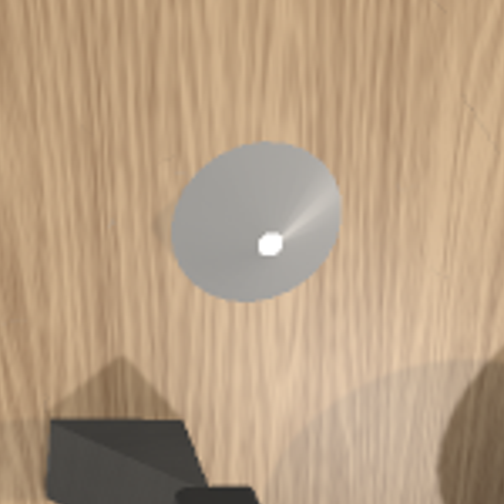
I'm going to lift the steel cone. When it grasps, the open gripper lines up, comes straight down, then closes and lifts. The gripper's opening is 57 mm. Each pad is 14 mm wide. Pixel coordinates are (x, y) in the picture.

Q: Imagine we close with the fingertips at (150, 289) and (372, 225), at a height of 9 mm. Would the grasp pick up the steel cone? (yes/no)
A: no
